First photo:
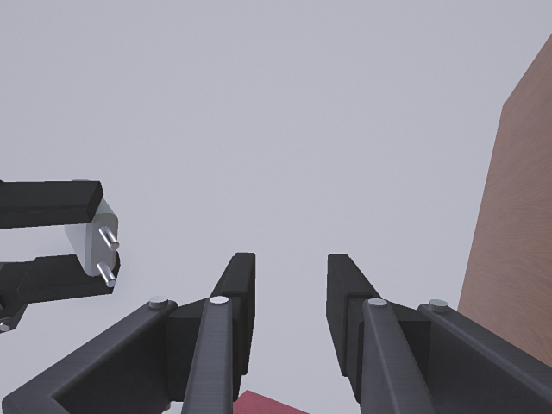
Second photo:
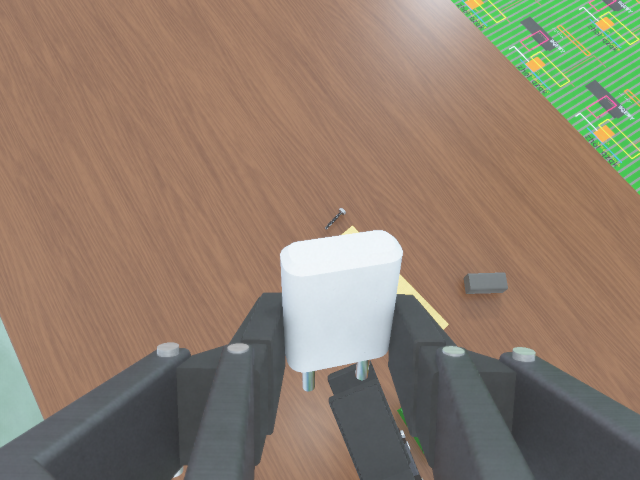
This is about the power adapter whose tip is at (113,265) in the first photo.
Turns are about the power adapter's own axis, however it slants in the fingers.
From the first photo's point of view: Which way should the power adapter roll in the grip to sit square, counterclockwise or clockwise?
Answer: Counterclockwise
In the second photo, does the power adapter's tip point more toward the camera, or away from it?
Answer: Away
